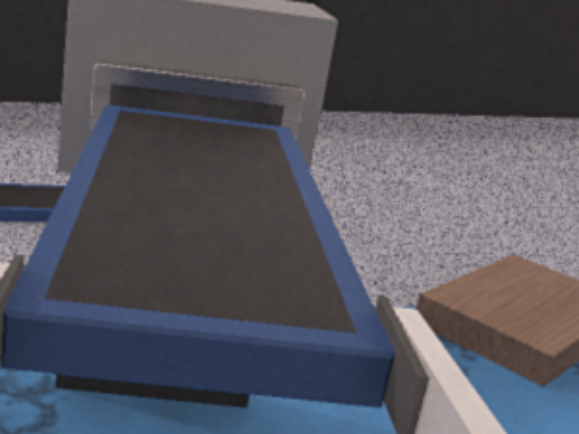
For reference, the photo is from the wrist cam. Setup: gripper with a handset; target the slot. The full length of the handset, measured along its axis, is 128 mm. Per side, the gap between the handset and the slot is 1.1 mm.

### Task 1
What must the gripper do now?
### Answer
It's lined up and straight, so slide it straight in.
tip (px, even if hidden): (196, 131)
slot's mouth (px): (196, 111)
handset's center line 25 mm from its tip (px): (196, 154)
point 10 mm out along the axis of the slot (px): (196, 119)
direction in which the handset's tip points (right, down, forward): [-0.01, -0.34, 0.94]
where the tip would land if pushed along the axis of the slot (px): (196, 111)
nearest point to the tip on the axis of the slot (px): (196, 131)
